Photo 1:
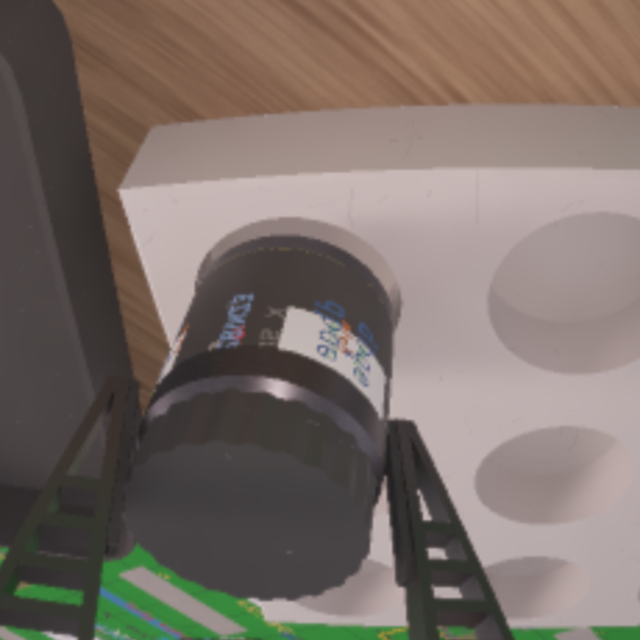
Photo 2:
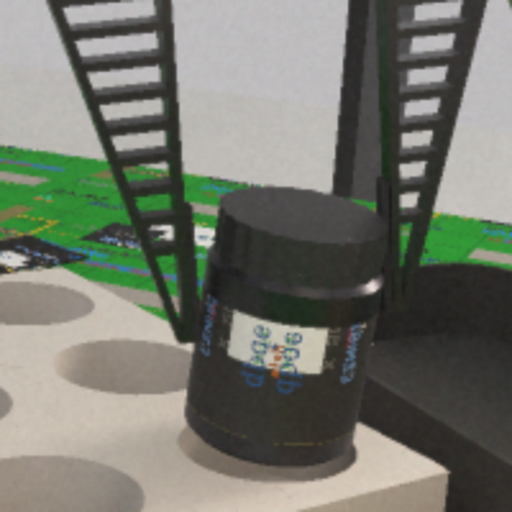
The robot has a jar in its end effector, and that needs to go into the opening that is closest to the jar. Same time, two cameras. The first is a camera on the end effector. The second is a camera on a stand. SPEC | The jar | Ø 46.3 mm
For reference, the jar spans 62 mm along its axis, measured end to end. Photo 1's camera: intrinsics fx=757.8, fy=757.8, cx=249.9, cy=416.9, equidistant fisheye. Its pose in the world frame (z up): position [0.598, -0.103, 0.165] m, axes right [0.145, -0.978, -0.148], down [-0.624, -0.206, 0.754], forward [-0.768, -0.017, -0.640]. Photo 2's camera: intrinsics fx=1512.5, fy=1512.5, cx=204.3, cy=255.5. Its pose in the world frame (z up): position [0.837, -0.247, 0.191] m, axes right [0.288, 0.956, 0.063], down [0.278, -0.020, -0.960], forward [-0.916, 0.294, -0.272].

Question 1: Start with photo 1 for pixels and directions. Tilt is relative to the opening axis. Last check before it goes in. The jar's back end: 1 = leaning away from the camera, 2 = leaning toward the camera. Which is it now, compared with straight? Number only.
2
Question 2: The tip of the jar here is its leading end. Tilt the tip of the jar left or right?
Left
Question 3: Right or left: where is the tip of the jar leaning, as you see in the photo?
right
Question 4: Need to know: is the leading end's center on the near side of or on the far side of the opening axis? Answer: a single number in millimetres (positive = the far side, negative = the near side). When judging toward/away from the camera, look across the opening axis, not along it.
0.7
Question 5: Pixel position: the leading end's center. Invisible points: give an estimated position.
(294, 317)
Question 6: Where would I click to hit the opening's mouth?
(297, 303)
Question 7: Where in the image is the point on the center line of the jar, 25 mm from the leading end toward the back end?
(277, 389)
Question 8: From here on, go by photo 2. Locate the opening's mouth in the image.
(267, 445)
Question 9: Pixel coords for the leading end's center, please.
(268, 429)
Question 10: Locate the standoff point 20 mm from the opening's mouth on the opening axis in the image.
(273, 375)
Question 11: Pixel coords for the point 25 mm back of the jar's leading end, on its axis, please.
(282, 345)
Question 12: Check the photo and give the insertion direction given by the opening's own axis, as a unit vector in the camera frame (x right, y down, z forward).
[-0.06, 0.96, 0.27]
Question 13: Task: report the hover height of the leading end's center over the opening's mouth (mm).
4.3
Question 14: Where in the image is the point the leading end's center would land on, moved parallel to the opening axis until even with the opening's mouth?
(266, 444)
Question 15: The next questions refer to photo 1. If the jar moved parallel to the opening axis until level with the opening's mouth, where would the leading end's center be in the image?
(296, 305)
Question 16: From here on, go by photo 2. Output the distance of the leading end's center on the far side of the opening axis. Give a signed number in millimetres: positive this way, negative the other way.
0.7
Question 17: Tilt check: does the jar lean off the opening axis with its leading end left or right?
Left
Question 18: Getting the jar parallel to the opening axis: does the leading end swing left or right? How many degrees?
4 deg right
